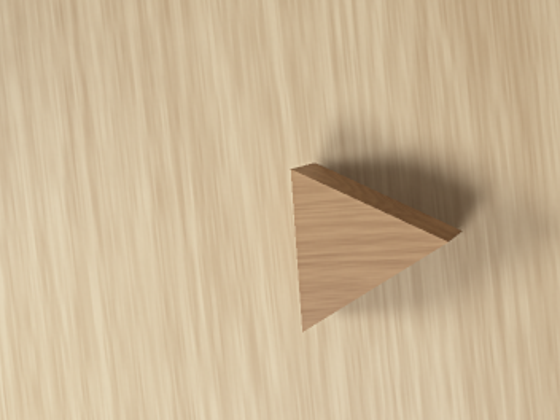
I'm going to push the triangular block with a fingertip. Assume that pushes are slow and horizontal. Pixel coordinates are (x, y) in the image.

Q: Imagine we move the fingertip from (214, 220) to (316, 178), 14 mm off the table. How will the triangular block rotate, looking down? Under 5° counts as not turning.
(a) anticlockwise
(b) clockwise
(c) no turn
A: b

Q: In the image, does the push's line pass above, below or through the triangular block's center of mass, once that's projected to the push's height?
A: Above it

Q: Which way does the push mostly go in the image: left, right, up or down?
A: right
